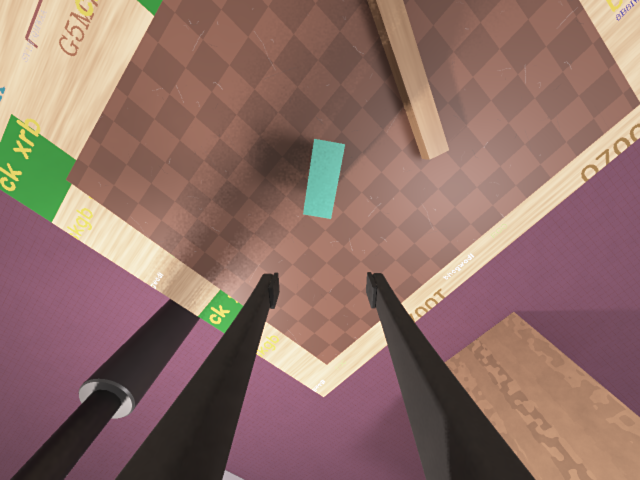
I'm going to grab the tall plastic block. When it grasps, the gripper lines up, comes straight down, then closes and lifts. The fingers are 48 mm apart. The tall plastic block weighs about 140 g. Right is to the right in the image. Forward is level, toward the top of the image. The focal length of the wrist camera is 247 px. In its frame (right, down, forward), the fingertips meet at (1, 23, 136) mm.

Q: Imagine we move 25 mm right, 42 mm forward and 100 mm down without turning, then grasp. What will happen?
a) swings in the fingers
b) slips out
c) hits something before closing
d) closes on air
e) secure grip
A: c

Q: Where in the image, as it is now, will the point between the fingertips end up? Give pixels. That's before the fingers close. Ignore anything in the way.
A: (350, 182)
